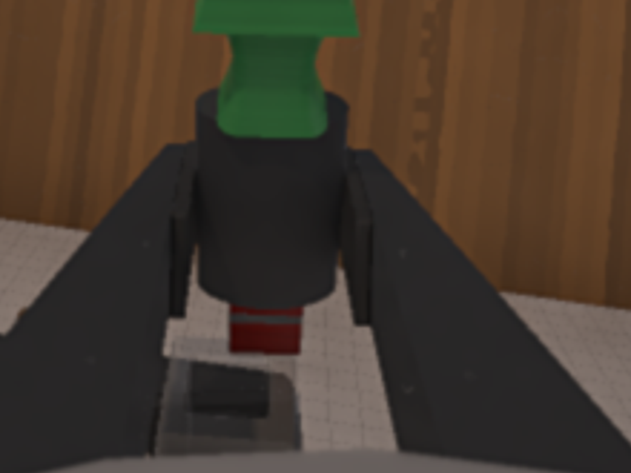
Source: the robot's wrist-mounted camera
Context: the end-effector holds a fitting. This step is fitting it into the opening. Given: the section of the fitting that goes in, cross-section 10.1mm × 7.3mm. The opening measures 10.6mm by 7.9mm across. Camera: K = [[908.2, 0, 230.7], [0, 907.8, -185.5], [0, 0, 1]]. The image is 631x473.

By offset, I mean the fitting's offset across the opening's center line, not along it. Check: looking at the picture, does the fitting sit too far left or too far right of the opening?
Too far right
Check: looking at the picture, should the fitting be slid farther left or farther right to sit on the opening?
Farther left
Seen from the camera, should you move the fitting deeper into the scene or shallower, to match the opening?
Shallower
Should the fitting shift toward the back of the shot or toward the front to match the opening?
Toward the front
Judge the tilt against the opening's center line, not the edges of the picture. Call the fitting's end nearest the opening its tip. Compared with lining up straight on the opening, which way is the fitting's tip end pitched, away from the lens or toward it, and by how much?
Away from the lens, 3°
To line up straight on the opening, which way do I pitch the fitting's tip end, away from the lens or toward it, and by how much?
Toward the lens, 3°
